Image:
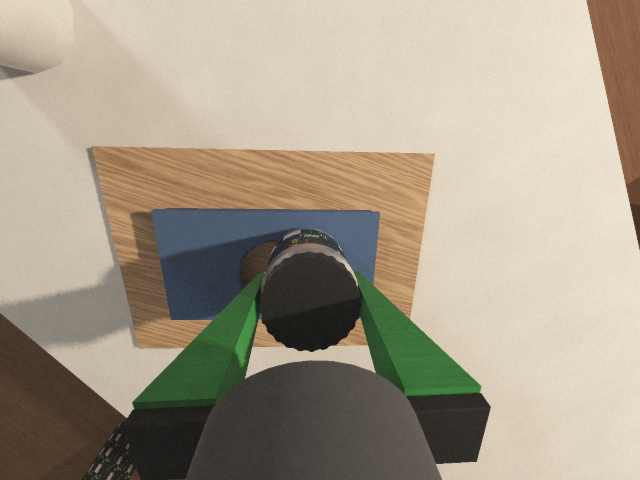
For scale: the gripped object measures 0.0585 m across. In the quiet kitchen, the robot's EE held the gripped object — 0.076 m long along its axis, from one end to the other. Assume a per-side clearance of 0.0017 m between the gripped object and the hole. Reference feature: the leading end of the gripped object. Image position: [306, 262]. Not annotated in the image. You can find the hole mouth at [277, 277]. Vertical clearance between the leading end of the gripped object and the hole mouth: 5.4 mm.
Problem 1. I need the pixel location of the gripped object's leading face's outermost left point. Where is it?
[272, 259]
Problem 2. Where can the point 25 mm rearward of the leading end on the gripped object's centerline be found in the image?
[307, 273]
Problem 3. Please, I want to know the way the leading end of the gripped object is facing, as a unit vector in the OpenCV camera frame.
[-0.08, -0.24, 0.97]
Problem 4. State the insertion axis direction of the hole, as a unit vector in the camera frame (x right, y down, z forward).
[-0.05, -0.33, 0.94]
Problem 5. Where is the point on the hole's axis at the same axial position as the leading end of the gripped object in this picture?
[276, 280]
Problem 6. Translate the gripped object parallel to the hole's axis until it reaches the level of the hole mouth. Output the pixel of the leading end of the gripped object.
[306, 259]
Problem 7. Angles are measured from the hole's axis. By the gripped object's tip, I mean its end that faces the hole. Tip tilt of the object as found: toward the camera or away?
As found, the tip is tilted 6° away from the camera.
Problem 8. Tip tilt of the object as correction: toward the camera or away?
As correction, the tip should be tilted 6° toward the camera.
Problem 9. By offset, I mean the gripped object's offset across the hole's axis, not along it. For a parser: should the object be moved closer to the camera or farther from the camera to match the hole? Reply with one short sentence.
It should be moved farther from the camera.
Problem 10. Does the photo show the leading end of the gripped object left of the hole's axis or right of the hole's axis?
Right
